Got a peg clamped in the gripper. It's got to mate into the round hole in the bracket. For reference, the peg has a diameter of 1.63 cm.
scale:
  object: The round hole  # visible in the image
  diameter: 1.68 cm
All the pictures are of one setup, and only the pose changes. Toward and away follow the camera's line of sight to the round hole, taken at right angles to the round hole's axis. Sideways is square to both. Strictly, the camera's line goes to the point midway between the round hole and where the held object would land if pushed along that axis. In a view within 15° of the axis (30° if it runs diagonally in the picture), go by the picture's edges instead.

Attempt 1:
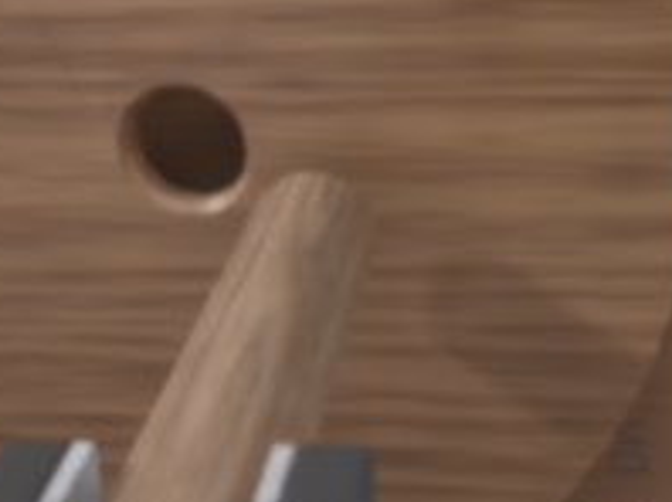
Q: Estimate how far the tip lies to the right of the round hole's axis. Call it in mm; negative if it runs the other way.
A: 20.5

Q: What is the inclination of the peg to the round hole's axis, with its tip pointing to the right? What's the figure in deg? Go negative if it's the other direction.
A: -5

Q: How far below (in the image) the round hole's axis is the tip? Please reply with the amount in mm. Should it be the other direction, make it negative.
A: 6.6

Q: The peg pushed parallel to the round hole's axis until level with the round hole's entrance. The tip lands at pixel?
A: (333, 201)

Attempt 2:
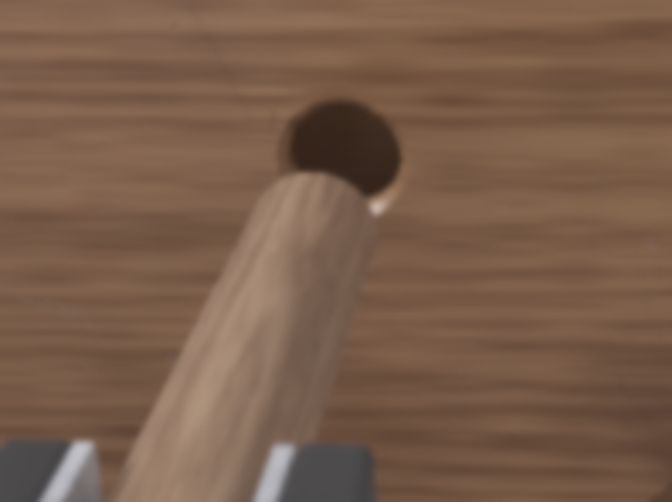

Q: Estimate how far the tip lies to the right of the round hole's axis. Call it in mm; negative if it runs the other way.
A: 0.0

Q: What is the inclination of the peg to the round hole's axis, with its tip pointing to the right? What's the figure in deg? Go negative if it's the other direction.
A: 0

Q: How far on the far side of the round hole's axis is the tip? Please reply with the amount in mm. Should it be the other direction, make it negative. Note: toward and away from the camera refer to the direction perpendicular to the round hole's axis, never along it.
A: 0.0

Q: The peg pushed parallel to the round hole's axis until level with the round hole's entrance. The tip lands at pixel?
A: (343, 160)

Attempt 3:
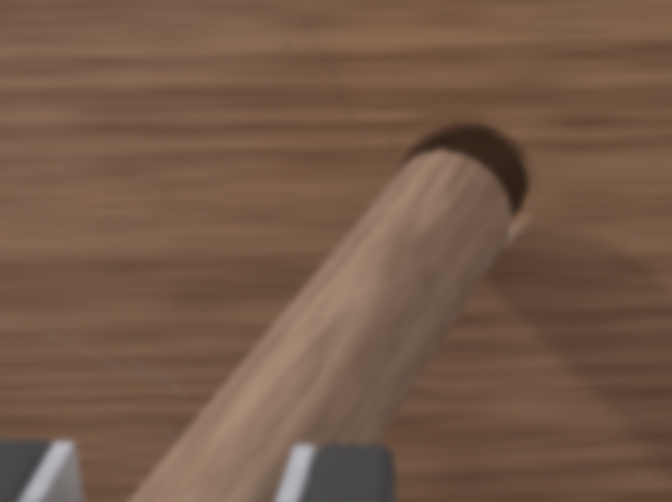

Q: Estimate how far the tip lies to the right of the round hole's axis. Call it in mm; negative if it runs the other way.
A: -2.0

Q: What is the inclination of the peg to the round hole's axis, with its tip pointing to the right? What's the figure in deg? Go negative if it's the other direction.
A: 19

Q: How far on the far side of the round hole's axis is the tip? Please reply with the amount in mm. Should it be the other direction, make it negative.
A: -0.7

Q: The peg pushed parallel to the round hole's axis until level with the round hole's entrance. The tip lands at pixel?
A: (452, 186)

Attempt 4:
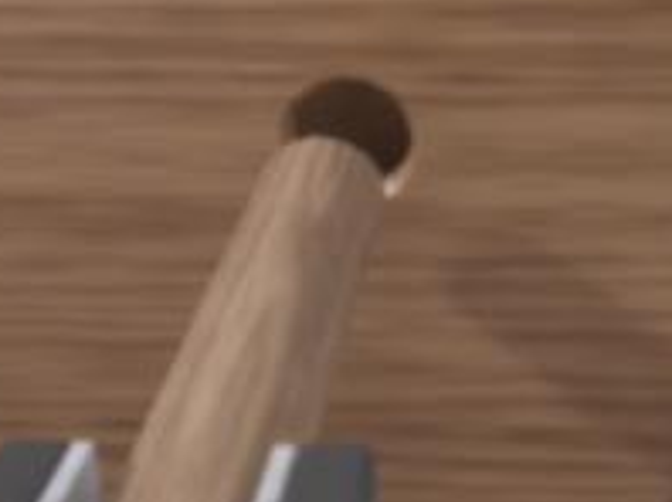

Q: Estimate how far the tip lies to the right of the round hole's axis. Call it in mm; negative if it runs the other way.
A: -0.8

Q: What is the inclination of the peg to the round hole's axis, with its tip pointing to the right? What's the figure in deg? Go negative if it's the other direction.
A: 0

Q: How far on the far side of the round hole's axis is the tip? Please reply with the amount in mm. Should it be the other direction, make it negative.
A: 2.5

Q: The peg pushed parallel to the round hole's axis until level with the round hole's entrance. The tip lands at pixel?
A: (338, 155)

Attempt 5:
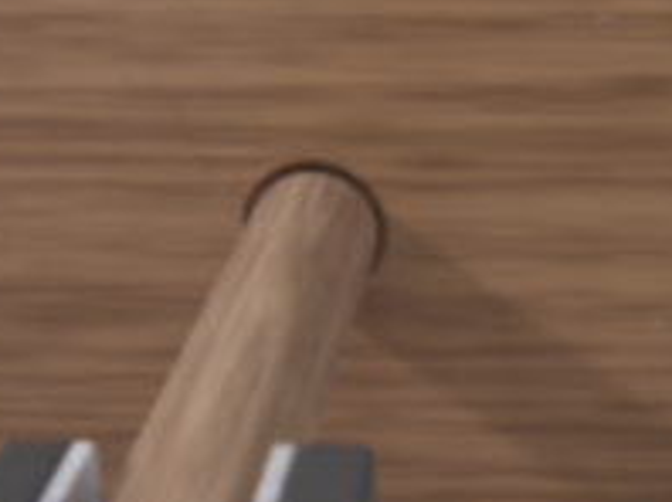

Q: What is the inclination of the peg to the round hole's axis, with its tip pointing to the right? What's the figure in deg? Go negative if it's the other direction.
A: 0

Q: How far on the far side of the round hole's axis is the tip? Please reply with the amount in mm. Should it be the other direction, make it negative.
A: 0.1

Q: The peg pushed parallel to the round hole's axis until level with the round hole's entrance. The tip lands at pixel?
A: (315, 228)
